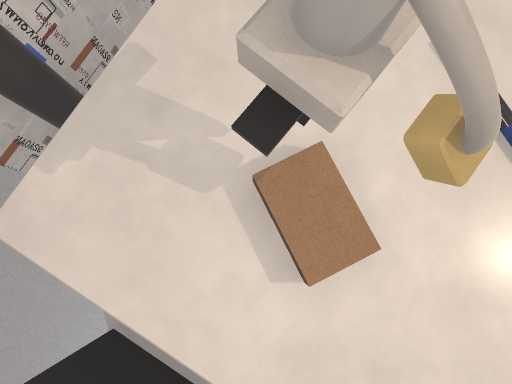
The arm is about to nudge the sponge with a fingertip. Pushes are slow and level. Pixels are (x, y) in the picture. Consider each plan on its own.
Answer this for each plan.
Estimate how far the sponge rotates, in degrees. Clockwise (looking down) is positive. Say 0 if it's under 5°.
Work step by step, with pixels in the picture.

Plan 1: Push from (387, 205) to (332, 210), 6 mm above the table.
Center of mass: (313, 212)
Looking along the push, its line passes 1 mm right of the center of mass.
That leaves almost no lever to turn it.
Answer: 0

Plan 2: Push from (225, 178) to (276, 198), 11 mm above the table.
Center of mass: (313, 212)
The line of the push goes through the center of mass.
The fingertip meets that side 49° from head-on, so it slides along it, and the force ends up left of the center of mass.
That turns it clockwise.
Answer: 15

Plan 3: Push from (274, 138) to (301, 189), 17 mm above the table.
Center of mass: (313, 212)
The line of the push goes through the center of mass.
That leaves almost no lever to turn it.
Answer: 0

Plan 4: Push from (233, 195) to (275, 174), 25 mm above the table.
Center of mass: (313, 212)
Looking along the push, its line passes 45 mm left of the center of mass.
Pushing on the left turns it clockwise.
Answer: 18

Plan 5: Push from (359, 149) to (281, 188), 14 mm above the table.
Center of mass: (313, 212)
Looking along the push, its line passes 33 mm right of the center of mass.
Pushing on the right turns it counterclockwise.
Answer: -42

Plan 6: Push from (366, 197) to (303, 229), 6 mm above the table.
Center of mass: (313, 212)
Looking along the push, its line passes 10 mm left of the center of mass.
Pushing on the left turns it clockwise.
Answer: 22

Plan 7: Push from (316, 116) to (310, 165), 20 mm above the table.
Center of mass: (313, 212)
Looking along the push, its line passes 8 mm right of the center of mass.
The fingertip meets that side 35° from head-on, so it slides along it, and the force ends up near the center of mass.
Answer: 0
